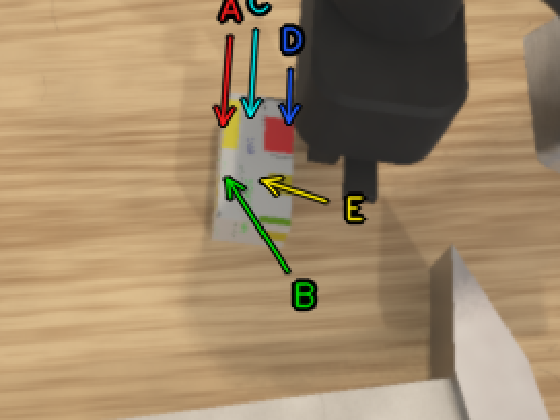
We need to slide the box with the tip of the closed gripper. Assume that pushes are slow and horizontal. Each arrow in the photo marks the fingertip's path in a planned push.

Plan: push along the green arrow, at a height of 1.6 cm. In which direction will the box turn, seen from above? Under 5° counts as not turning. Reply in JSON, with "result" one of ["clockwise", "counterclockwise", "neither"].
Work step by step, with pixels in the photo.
The push goes from (288, 271) to (227, 179).
In the photo, it goes mostly up.
The center of mass is at (253, 168).
The push's line passes left of the center of mass.
Pushing up, left of the center of mass, turns it clockwise.
Answer: {"result": "clockwise"}
